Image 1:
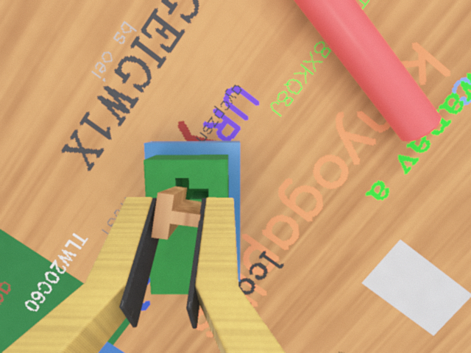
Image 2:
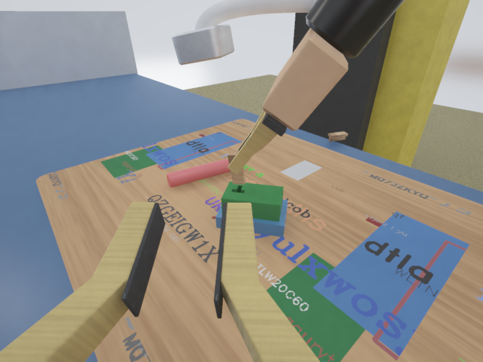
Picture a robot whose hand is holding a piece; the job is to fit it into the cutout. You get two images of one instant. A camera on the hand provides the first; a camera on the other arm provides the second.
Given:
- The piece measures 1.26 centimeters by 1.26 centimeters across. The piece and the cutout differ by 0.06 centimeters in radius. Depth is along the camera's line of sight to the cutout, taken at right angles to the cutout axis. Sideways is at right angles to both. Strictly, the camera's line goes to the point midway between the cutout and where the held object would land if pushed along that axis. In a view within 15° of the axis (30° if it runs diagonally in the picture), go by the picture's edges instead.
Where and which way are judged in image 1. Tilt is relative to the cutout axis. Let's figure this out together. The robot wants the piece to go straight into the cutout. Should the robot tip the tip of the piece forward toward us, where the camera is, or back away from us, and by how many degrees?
Forward toward us, 9.1 degrees.
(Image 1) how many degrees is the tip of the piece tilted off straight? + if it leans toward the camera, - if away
-9.1°
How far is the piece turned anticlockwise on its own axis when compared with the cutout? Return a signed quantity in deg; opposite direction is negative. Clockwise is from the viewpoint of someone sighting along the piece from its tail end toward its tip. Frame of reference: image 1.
-8.5
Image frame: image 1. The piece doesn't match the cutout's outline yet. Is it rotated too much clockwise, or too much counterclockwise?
It's rotated too much clockwise.
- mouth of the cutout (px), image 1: (192, 194)
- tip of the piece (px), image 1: (189, 204)
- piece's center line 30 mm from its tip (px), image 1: (178, 216)
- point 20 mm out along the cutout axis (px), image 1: (184, 207)
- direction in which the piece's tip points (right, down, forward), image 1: [-0.05, -0.01, 1.00]
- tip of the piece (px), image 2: (240, 181)
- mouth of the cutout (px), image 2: (239, 188)
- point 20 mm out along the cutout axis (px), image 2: (238, 172)
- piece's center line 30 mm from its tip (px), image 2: (235, 154)
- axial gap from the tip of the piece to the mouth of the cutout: 9.6 mm
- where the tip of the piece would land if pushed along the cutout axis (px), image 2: (240, 189)
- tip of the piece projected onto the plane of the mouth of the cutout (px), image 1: (192, 198)
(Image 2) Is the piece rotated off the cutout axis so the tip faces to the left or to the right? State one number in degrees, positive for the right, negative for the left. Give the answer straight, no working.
8.0
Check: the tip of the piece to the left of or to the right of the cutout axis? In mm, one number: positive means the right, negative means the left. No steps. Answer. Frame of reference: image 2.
1.9
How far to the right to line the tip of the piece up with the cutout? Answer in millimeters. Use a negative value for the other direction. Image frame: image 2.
-1.9
